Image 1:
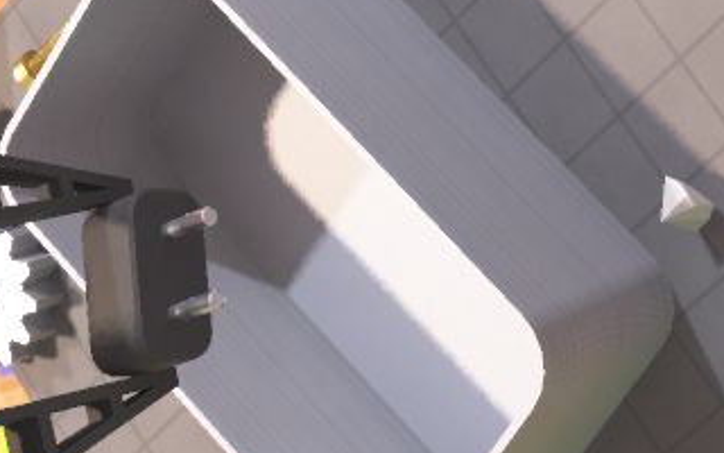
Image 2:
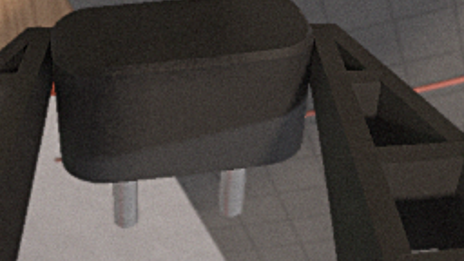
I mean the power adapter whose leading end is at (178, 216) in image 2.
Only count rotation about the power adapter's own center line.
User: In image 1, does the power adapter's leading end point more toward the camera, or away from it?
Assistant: Toward

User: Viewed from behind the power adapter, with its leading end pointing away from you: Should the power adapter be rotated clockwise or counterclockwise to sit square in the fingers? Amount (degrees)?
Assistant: Clockwise, 10 degrees

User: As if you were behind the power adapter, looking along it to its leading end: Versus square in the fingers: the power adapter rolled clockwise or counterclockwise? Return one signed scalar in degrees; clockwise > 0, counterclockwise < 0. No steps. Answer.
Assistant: -10

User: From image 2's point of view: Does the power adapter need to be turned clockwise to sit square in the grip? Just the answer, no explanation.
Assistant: Yes

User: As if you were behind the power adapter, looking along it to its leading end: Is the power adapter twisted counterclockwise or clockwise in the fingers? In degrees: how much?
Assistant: Counterclockwise, 10 degrees
